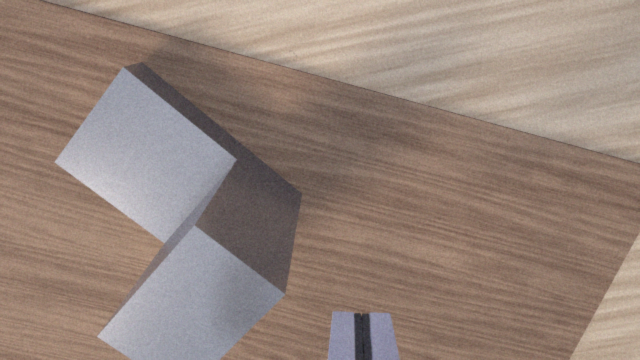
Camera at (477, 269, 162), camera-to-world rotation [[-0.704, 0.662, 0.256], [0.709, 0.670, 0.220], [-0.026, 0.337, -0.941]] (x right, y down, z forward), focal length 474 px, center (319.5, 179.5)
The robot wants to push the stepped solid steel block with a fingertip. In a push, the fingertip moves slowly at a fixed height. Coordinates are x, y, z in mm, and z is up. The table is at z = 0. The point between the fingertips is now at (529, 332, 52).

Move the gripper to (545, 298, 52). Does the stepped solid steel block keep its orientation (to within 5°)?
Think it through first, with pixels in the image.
The push goes from (360, 324) to (229, 281).
In the image, it goes mostly left.
The center of mass is at (199, 222). Projected to the push's height, it's at (173, 262).
The push's line passes through the center of mass.
Pushing left, through the center of mass, slides it with almost no turn.
Answer: Yes

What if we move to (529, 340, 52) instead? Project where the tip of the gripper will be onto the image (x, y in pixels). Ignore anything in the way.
(378, 340)

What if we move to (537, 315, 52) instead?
(297, 302)

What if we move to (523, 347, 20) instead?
(399, 283)

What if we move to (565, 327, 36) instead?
(265, 348)

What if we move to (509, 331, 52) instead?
(412, 276)
